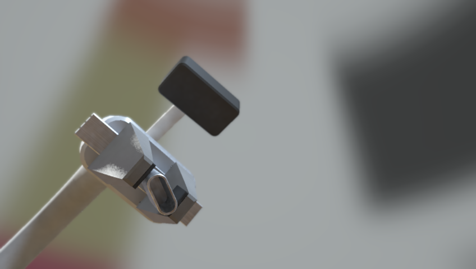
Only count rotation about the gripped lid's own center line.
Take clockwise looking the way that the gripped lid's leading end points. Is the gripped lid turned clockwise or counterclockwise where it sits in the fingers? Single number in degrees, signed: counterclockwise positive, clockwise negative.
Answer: 24
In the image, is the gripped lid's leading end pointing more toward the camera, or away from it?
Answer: Toward
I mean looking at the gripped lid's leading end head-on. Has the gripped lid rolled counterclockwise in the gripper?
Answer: No
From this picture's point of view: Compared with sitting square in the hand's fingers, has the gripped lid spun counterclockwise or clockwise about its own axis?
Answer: Clockwise
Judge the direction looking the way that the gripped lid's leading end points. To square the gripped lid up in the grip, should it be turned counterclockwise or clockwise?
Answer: Clockwise
